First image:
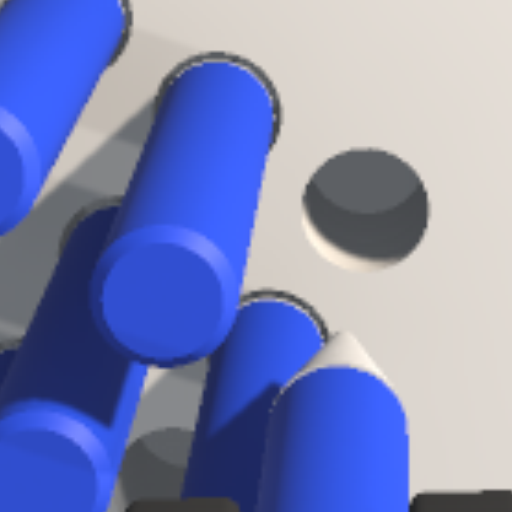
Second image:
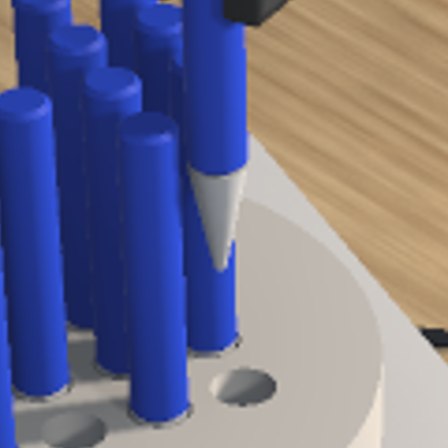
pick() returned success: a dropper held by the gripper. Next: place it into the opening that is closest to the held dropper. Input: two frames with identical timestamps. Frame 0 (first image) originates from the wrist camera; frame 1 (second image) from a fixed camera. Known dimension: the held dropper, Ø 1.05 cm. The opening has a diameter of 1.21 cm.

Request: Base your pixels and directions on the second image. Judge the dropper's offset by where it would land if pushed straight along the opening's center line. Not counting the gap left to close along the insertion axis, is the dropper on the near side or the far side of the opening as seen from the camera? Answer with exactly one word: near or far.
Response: near
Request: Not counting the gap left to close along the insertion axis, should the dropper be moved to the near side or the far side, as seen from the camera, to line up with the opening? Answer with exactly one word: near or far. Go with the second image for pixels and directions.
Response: far
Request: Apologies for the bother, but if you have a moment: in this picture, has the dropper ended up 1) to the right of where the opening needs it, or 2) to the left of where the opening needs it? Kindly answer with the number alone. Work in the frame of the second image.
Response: 2
